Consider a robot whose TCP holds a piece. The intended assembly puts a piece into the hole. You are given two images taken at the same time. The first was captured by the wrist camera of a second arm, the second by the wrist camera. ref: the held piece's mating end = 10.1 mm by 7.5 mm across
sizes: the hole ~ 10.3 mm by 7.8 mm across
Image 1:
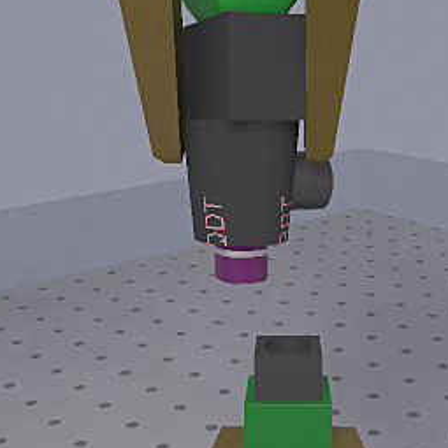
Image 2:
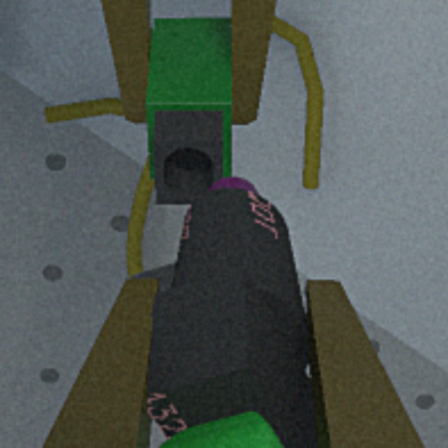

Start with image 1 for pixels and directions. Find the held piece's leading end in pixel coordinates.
x=240, y=278
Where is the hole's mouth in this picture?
x=288, y=344
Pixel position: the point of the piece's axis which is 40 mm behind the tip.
x=240, y=24
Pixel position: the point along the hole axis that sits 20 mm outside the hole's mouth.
x=287, y=224
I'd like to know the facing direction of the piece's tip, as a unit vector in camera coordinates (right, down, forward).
[0.00, 1.00, 0.03]
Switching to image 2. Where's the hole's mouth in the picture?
x=188, y=173
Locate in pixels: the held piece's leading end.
x=236, y=200
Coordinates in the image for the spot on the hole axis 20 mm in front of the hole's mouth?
x=184, y=271
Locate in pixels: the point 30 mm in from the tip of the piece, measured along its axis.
x=238, y=376
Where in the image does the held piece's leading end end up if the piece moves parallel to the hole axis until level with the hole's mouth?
x=235, y=145
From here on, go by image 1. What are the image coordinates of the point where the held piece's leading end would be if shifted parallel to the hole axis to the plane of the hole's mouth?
x=241, y=354
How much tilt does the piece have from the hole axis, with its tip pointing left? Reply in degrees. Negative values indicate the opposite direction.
0.0
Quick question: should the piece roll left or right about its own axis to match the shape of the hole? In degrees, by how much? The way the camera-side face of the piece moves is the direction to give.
left, 22.9°
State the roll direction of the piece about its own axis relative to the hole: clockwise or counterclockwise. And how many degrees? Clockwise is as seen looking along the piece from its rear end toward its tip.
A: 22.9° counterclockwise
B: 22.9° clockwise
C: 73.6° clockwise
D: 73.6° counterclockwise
A
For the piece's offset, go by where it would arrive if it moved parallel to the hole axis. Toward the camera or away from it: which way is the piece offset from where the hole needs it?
Toward
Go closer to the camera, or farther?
Farther.
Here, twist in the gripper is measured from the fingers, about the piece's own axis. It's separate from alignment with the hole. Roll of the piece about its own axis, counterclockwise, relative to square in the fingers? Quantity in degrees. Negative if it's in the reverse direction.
22.9
